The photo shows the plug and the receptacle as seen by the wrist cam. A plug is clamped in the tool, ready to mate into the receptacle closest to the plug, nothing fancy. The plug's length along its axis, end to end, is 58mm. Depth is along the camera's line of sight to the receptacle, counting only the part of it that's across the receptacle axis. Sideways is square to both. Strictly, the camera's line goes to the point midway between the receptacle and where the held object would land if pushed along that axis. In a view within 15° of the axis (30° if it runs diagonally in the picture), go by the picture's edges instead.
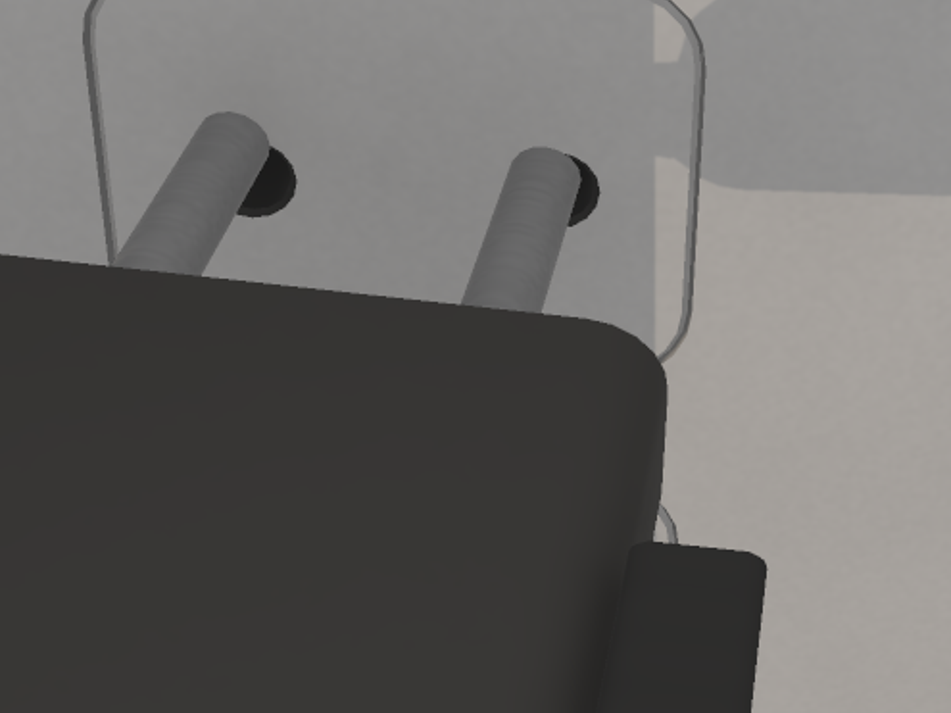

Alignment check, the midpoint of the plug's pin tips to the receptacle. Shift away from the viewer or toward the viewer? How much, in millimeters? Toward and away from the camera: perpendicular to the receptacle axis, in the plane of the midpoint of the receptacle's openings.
away, 4 mm
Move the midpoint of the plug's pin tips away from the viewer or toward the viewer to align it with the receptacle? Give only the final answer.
away
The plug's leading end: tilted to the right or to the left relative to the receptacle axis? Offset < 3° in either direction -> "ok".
right
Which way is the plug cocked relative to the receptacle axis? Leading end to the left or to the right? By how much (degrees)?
right, 4°
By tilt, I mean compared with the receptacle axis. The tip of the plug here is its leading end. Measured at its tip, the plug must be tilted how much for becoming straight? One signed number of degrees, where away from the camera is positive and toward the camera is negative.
+8°
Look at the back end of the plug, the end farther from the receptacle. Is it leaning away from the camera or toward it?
Away
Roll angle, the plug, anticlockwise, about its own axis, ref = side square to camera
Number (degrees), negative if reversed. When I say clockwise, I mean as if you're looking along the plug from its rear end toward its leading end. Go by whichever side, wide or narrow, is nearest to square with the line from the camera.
+21
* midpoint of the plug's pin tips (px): [392, 153]
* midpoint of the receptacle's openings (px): [403, 184]
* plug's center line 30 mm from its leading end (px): [217, 533]
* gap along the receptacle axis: 3 mm
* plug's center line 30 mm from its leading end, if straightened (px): [281, 481]
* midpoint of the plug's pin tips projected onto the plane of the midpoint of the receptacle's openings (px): [399, 131]
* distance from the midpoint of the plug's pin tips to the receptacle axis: 4 mm
